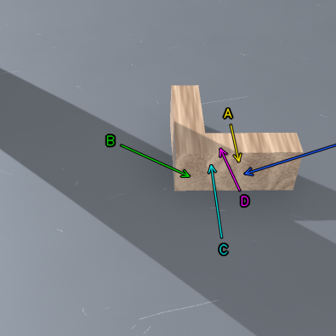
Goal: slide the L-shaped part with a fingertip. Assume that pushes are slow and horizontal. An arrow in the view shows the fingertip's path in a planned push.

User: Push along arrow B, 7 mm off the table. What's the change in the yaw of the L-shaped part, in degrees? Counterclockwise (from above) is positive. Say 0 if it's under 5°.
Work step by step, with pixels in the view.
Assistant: The push goes from (121, 145) to (188, 176).
In the view, it goes mostly right.
The center of mass is at (213, 146). Projected to the push's height, it's at (212, 157).
The push's line passes below the center of mass.
Pushing right, below the center of mass, turns it counterclockwise.
Answer: 18
